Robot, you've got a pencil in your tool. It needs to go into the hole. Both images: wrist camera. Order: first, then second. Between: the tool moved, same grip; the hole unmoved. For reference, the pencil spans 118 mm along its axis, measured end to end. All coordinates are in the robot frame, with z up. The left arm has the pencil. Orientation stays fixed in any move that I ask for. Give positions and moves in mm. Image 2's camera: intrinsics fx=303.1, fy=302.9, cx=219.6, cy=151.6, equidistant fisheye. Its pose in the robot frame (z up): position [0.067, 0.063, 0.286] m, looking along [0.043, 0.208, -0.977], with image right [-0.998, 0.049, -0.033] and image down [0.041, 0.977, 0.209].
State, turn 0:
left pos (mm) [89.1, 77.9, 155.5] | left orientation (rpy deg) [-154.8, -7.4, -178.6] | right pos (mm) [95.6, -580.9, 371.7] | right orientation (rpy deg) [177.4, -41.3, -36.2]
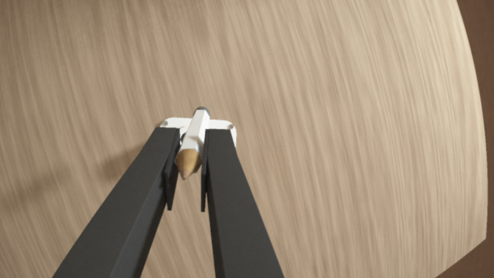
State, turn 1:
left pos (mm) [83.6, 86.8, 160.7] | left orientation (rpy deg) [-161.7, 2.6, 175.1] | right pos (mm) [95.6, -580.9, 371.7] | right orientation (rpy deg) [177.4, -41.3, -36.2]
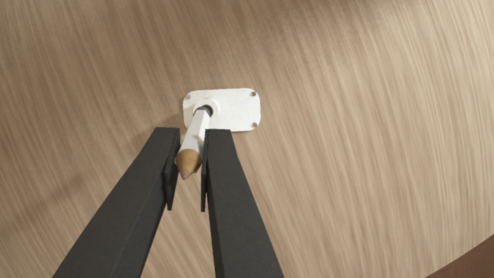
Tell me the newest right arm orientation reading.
[177.4, -41.3, -36.2]

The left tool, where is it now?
[83.6, 86.8, 160.7]

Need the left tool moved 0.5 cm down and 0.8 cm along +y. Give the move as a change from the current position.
[0.0, 8.0, -5.0]

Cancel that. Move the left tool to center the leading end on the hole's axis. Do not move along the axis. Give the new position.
[83.7, 87.8, 160.7]

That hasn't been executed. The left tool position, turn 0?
[89.1, 77.9, 155.5]
